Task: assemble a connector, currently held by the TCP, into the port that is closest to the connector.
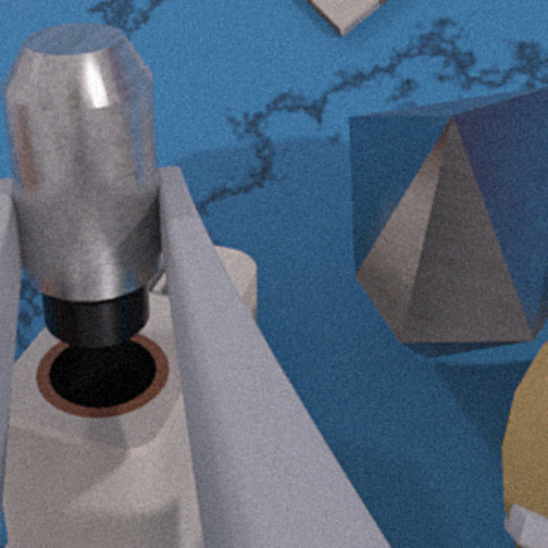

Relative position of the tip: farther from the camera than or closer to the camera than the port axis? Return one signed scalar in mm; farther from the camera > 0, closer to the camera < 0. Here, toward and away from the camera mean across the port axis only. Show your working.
Tip at [98, 326], port at [102, 370]
Gap along the axis ≈ 6.8 mm
Pushed straight in, it lands at [100, 357]
Its miss has a component of 12.4 px farther from the camera
Scale that way ≈ 3.66 px/mm
Offset = 12.4 / 3.66 = 3.4 mm
=> 3.4
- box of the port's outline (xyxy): [49, 336, 156, 408]
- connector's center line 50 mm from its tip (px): [75, 63]
